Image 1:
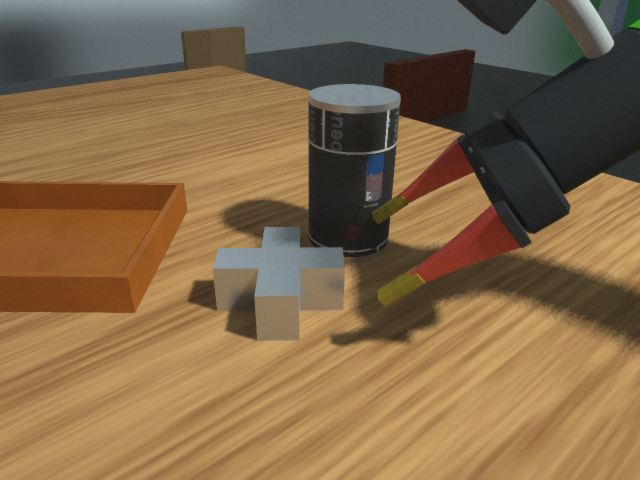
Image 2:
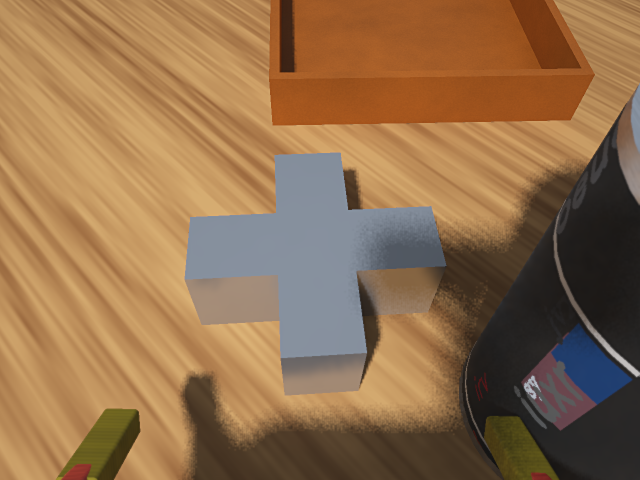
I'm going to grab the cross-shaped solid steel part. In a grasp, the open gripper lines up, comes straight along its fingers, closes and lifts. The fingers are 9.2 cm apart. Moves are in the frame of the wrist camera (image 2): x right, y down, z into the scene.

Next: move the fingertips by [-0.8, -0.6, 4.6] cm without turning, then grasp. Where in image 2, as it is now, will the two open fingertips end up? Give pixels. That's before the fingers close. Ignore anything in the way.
[161, 357] and [420, 362]

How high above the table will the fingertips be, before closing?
0.6 cm

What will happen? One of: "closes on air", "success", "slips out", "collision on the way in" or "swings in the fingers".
swings in the fingers

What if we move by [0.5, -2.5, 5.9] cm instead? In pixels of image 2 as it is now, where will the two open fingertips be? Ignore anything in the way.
[207, 300] and [449, 305]
